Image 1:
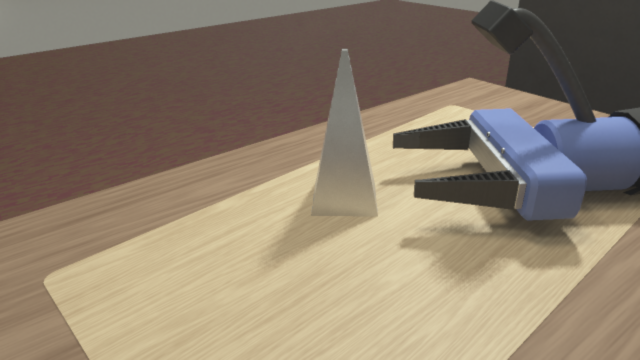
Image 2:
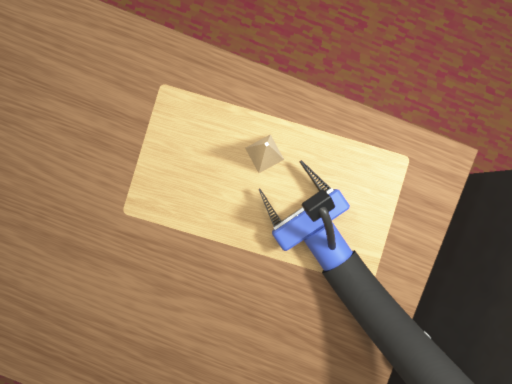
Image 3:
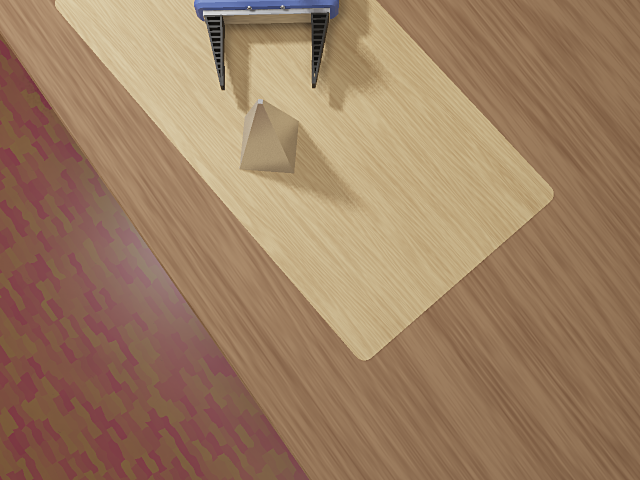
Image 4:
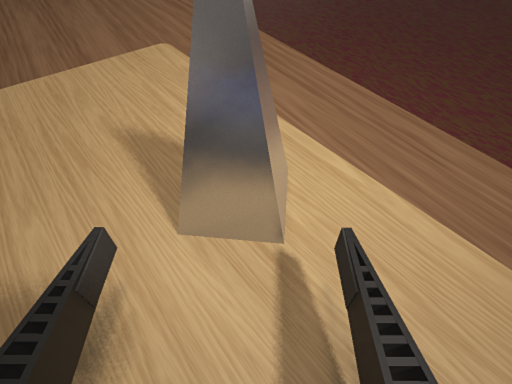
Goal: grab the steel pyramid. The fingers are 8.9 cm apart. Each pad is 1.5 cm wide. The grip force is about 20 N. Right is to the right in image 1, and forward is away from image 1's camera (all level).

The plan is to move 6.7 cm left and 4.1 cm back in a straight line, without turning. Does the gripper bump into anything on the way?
Yes.
